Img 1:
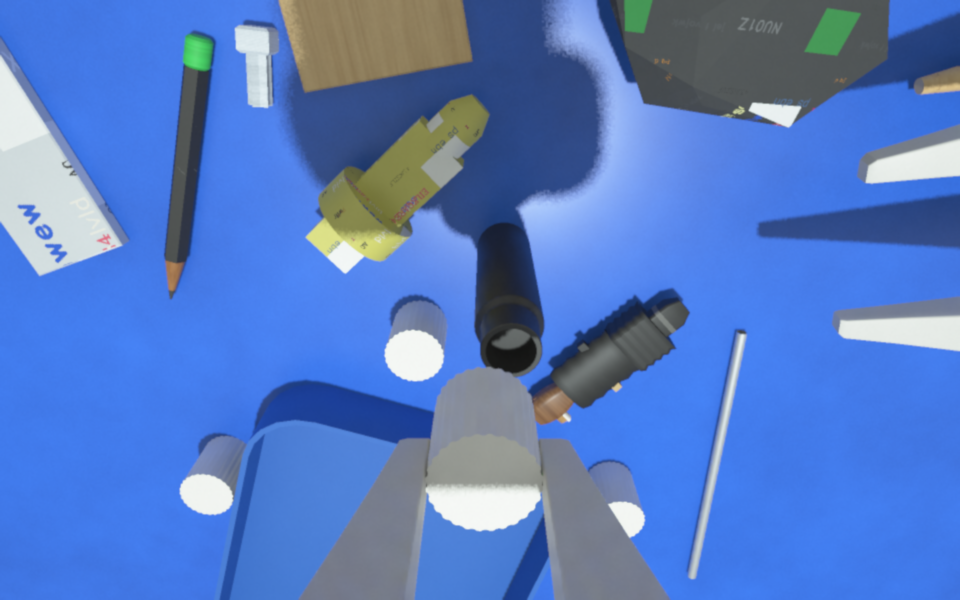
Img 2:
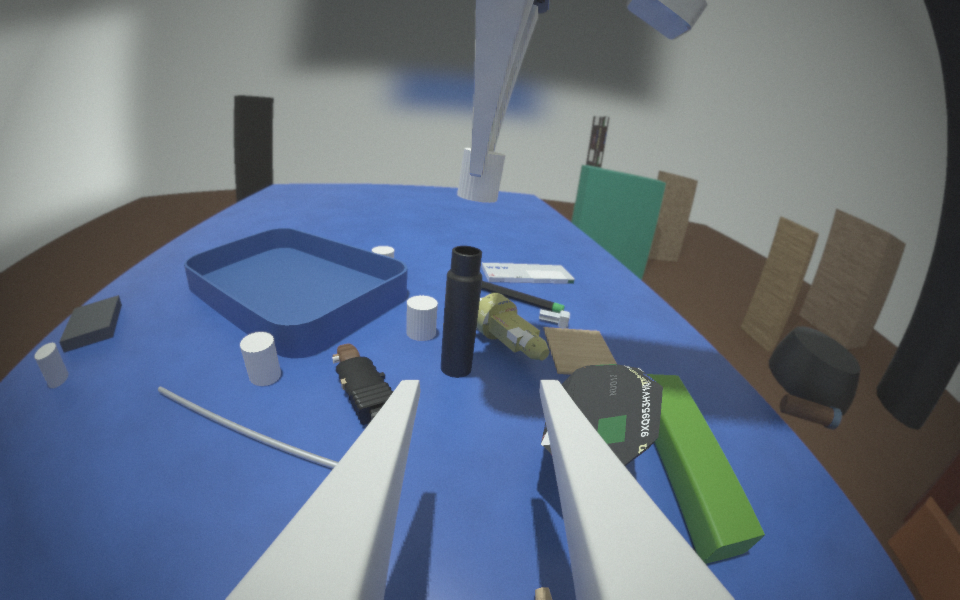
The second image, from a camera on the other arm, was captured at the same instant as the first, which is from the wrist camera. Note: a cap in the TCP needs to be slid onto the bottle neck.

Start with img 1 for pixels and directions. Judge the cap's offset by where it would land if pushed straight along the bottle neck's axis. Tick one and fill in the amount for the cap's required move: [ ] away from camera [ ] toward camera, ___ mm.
Away from camera, 1.8 mm
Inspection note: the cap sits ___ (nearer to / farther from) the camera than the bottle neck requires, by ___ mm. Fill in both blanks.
Nearer to, 1.8 mm
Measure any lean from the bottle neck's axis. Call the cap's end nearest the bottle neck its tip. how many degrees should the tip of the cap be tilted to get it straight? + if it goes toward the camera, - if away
+3.3°
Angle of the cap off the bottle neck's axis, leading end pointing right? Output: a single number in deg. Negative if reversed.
-0.3
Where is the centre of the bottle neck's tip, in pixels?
[511, 351]
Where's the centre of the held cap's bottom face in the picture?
[484, 410]
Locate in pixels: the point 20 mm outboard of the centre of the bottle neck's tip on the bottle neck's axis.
[514, 391]
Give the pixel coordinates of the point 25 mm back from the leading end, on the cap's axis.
[484, 477]
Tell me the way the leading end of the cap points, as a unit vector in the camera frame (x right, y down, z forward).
[0.00, -0.37, 0.93]
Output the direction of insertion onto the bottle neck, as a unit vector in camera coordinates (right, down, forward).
[0.00, -0.42, 0.91]
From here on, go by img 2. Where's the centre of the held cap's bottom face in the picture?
[477, 197]
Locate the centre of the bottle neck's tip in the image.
[467, 250]
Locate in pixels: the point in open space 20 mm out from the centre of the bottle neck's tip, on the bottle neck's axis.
[470, 217]
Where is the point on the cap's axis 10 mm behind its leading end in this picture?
[480, 180]
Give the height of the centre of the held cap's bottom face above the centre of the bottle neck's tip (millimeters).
30.5 mm
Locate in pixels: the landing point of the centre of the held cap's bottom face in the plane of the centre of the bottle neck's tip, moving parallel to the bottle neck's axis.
[471, 246]
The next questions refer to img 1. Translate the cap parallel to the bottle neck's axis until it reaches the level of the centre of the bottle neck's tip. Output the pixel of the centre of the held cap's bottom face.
[484, 347]
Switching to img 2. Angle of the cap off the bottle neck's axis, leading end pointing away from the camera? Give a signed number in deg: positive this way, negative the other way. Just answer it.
0.7
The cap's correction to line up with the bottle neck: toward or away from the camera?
Toward
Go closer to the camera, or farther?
Closer.
